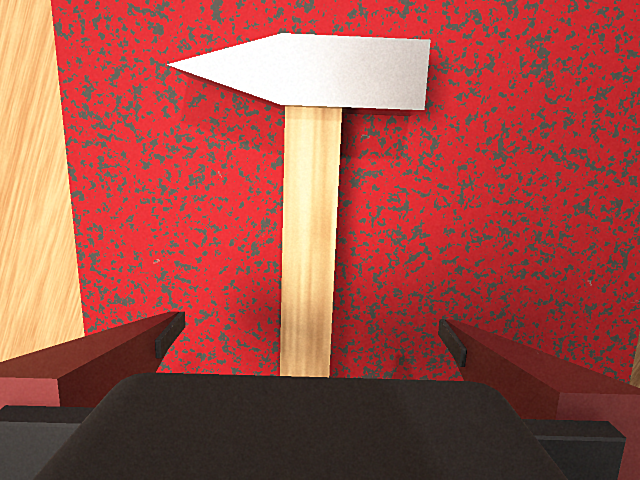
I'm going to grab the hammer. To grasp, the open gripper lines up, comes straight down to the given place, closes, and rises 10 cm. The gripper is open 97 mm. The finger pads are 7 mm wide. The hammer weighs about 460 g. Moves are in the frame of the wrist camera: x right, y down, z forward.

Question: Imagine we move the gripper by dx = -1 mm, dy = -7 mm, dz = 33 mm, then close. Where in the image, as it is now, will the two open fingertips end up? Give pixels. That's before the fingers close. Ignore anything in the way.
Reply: (207, 290) and (415, 296)

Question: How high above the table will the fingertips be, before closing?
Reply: 14 mm

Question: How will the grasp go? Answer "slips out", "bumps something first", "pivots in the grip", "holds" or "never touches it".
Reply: pivots in the grip

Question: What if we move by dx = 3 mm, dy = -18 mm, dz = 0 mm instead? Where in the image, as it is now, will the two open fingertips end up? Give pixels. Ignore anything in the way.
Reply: (193, 271) and (446, 279)

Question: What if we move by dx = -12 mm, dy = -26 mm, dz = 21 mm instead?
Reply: (174, 249) and (397, 256)

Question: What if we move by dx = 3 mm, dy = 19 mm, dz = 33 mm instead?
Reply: (215, 345) and (424, 351)
